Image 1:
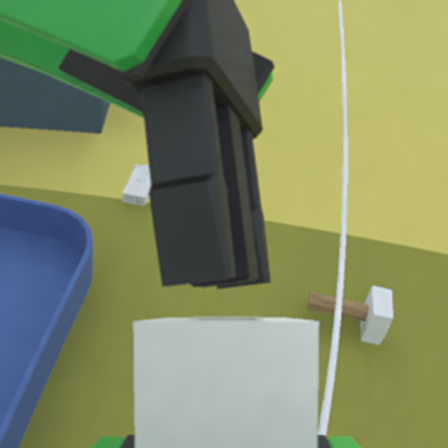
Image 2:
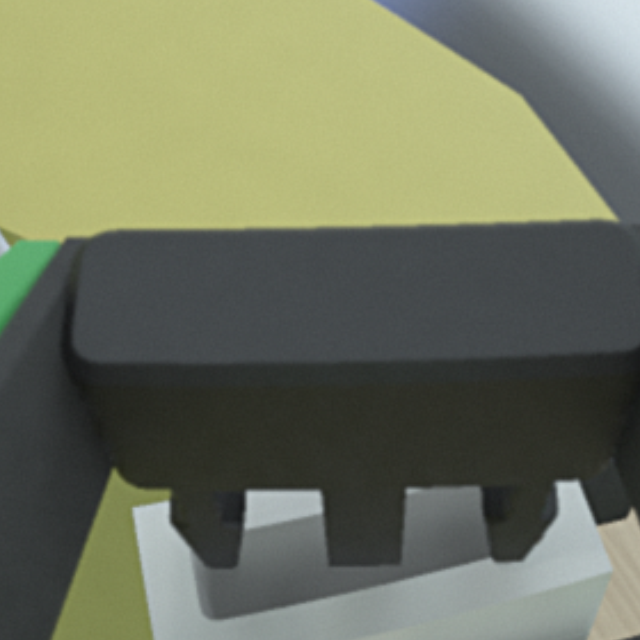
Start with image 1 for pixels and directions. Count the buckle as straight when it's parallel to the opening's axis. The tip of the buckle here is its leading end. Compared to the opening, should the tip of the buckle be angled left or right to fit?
Left.

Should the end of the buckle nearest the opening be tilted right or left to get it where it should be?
left
